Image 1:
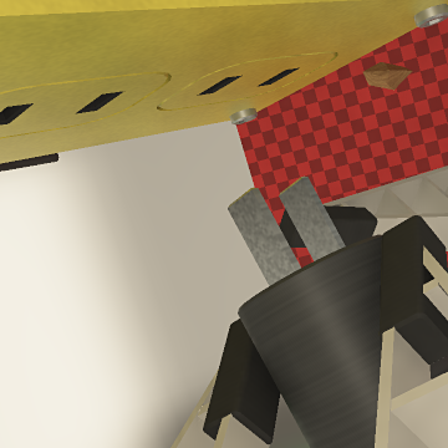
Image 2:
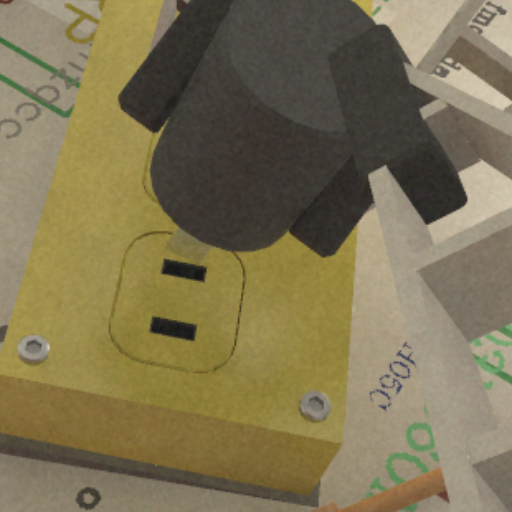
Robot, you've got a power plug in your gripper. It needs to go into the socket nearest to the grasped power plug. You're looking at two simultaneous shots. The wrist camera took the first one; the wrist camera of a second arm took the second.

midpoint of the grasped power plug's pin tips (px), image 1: (267, 190)
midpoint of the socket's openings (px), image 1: (249, 81)
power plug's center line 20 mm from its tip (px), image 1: (326, 298)
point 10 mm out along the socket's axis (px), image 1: (270, 140)
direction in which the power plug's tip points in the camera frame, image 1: [-0.48, -0.88, 0.01]
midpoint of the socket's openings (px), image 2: (178, 298)
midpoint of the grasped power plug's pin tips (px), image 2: (193, 225)
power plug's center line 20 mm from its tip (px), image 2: (238, 159)
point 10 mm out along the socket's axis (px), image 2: (185, 269)
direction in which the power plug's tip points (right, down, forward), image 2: [-0.31, 0.49, 0.81]
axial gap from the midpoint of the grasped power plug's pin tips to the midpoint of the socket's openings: 18 mm
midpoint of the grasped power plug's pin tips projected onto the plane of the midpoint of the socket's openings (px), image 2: (180, 280)
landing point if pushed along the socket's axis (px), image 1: (230, 84)
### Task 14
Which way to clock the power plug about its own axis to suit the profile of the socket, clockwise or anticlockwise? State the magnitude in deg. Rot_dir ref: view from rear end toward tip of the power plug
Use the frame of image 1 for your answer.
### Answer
anticlockwise, 8°
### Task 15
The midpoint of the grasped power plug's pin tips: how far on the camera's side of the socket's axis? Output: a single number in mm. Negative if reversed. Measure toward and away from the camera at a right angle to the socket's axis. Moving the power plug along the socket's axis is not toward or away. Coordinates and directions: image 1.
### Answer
2
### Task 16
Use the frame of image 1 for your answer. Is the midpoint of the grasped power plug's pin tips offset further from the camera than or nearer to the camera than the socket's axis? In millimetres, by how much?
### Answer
nearer, 2 mm
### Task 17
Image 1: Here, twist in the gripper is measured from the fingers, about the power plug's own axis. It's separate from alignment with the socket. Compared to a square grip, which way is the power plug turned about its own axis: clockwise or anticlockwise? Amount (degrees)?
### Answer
anticlockwise, 14°
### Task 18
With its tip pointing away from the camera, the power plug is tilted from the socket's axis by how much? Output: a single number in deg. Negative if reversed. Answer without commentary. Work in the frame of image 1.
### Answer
9
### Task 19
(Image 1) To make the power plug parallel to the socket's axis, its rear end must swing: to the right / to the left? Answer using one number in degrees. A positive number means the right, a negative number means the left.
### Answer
-9
